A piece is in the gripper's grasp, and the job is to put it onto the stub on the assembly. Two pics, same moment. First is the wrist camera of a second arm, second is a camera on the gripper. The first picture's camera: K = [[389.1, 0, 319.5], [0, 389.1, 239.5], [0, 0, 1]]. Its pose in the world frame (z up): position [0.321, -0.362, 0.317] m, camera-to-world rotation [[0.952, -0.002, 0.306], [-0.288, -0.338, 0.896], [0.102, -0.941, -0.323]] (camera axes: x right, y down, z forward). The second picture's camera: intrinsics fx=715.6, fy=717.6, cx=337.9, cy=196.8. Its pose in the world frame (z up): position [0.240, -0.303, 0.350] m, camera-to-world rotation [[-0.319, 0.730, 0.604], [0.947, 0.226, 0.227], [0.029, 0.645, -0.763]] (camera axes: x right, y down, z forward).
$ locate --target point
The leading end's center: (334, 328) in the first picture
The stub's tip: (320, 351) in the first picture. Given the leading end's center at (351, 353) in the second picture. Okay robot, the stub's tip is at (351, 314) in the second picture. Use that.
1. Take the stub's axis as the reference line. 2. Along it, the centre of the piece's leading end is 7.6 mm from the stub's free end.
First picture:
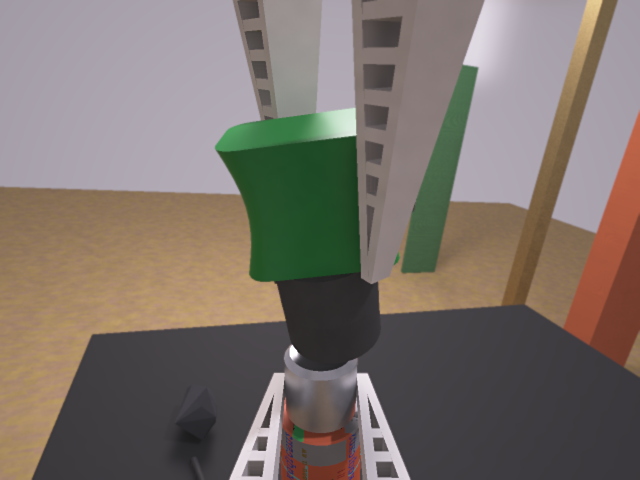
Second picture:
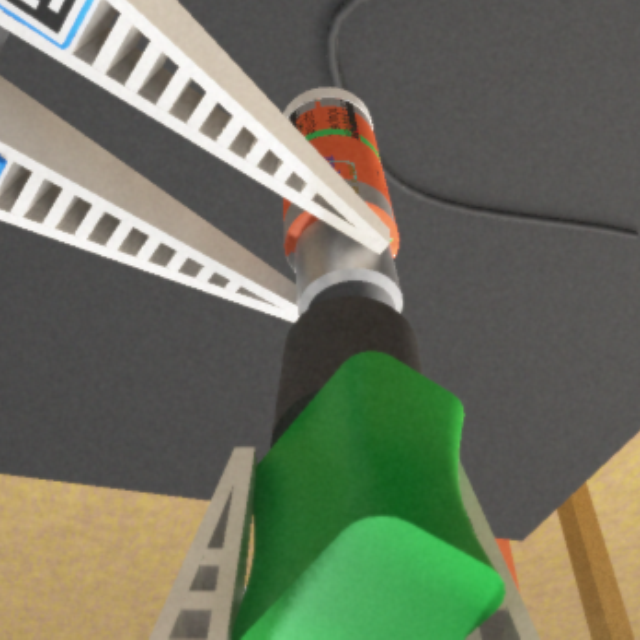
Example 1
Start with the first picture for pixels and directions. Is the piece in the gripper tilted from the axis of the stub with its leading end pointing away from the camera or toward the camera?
away

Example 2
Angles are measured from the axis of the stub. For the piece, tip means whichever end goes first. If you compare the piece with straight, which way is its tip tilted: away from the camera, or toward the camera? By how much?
Away from the camera, 12 degrees

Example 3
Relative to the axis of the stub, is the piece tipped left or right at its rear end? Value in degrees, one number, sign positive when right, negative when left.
-7

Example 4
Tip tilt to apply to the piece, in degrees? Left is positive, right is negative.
+7°

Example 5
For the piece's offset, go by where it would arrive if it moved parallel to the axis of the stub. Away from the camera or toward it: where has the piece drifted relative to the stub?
Away from it

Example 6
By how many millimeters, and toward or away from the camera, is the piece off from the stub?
2.7 mm away from the camera.

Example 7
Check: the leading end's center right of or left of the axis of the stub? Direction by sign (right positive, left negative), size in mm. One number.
4.8

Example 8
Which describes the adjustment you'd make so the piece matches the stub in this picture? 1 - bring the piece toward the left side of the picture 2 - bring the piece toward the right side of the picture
1
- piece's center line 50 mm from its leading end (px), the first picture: (315, 197)
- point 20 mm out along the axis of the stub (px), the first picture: (320, 299)
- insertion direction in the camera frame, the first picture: [0.00, 0.94, 0.33]
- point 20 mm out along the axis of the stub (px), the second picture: (360, 379)
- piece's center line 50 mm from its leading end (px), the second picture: (353, 524)
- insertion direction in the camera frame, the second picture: [-0.08, -0.58, 0.81]
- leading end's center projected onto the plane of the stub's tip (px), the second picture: (348, 330)
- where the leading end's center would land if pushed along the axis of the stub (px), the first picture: (334, 346)

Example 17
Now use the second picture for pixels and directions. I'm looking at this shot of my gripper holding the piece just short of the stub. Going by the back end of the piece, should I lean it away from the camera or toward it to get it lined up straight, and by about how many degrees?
Away from the camera, 13°

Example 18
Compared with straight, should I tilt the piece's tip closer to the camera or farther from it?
Closer to the camera.

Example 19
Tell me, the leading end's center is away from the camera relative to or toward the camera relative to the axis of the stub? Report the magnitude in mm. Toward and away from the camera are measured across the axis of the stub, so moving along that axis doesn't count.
away, 5.3 mm

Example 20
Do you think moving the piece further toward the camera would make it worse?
No
